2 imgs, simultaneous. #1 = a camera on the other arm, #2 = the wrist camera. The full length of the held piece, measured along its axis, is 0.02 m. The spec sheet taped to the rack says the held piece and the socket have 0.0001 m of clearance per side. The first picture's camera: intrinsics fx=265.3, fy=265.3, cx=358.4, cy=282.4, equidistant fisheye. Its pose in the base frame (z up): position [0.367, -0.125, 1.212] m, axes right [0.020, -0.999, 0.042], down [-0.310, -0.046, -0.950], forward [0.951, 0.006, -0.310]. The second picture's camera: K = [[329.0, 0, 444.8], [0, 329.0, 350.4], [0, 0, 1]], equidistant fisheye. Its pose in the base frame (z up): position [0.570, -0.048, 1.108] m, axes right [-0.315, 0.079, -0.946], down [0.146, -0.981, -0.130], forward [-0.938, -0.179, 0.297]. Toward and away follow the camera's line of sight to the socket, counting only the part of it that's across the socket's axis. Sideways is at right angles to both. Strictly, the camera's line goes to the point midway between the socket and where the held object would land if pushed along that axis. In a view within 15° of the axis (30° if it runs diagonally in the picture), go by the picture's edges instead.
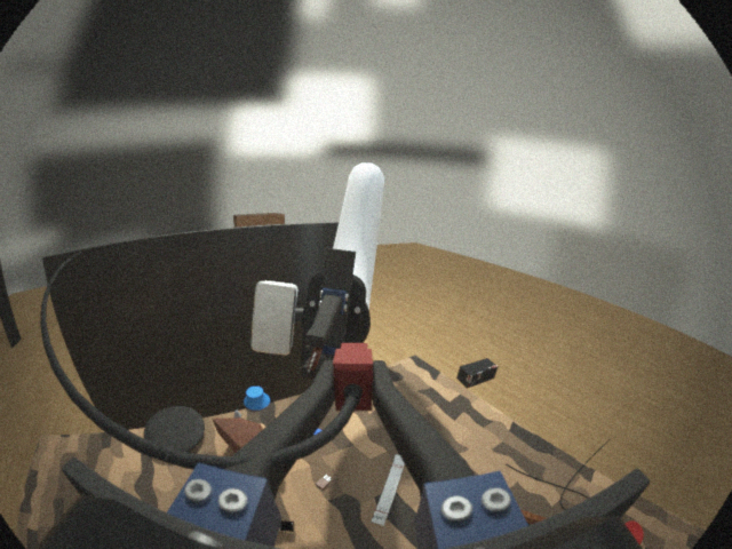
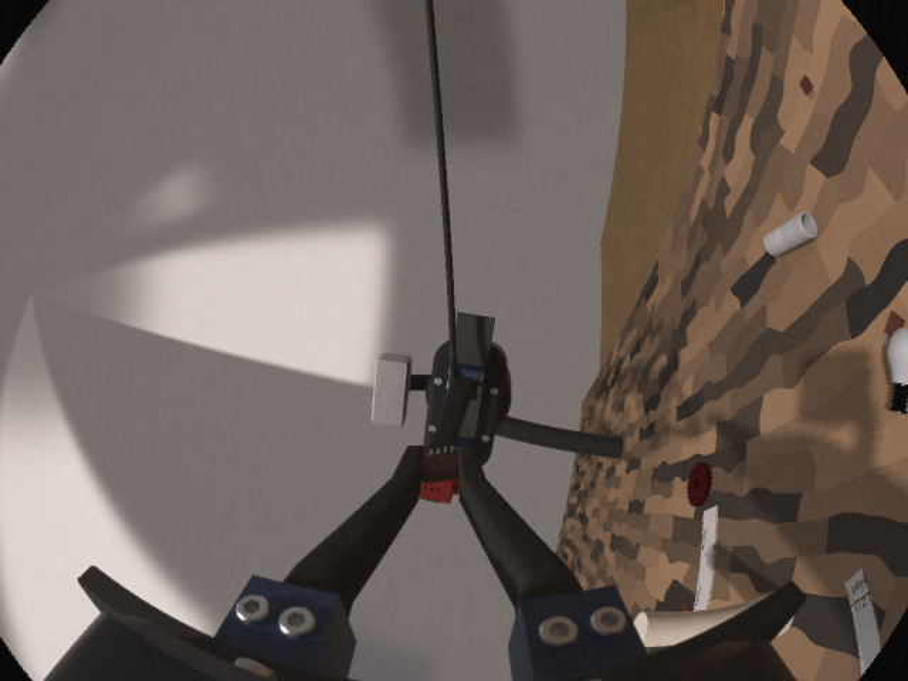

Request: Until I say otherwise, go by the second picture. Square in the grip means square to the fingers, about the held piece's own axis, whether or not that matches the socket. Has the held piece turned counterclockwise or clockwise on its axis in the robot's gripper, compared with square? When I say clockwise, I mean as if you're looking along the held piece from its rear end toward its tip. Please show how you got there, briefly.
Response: Across its tip, its midline runs from (430, 450) to (453, 446)
Square in the fingers, that would run from (430, 448) to (453, 448)
So it's rolled about 12° counterclockwise
Answer: Counterclockwise
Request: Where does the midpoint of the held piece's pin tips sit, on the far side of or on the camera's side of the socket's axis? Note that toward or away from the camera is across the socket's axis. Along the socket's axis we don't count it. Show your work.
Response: The second picture: tip at (441, 448), socket at (428, 488)
The first picture: tip at (310, 364), socket at (355, 361)
Let g be the gap along the axis, d the offset away from the second picture's camera, and s the offset to the right in the second picture
s ≈ -1.8 mm
In the second picture it looks -15.6 mm out along the axis: 0.59 g + 0.81 d + 0.01 s = -15.6
In the first picture it looks -20.4 mm across the axis (right is positive): 0.95 d + 0.3 s = -20.4
Solving: g = 2.3 mm, d = -20.9 mm
Answer: Camera's side
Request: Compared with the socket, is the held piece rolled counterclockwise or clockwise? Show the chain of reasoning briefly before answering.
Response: Across its tip, its midline runs from (430, 450) to (453, 446)
Matched to the socket, that would run from (430, 446) to (453, 449)
So it's rolled about 19° counterclockwise
Answer: Counterclockwise
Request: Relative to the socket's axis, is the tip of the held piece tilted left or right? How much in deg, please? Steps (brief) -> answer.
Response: Tip at (441, 448)
10 mm back along its center line: (440, 461)
If it were straight, that would be at (435, 461)
The difference has a component of 5.0 px right
At about 2.96 px/mm, that's 5.0 / 2.96 = 1.7 mm
Its rear end leans asin(1.7 / 10) = 10° that way, so its tip points left
Answer: Left, 10°
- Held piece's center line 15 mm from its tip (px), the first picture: (316, 355)
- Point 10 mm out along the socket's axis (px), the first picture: (355, 352)
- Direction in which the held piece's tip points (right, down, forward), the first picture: [-0.02, 0.01, -1.00]
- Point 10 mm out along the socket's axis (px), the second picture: (422, 502)
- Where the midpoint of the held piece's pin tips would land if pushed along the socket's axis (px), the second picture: (442, 445)
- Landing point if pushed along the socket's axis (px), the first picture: (309, 366)
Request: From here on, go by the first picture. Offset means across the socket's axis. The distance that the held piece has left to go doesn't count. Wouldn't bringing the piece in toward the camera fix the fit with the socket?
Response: Yes
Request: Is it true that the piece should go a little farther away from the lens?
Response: No
